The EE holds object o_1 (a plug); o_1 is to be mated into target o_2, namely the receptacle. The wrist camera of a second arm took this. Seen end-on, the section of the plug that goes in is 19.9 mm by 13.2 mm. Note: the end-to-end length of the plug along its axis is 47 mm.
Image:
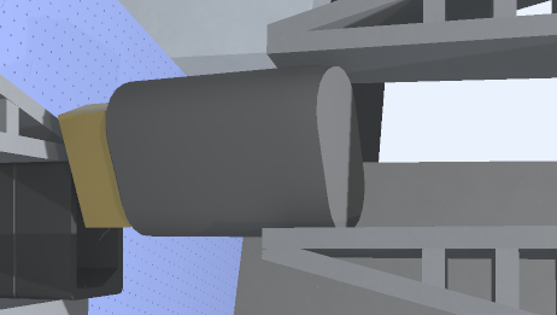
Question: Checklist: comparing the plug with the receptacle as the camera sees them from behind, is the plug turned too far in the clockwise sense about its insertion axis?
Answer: No
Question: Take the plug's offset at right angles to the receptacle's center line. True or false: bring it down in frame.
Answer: True
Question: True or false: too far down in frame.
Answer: False
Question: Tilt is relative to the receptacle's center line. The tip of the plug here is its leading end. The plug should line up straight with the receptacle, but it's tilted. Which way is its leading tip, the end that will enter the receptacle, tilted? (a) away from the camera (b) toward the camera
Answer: a
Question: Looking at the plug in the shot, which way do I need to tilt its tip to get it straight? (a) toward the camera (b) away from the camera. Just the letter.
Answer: a
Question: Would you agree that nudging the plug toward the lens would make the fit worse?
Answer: Yes
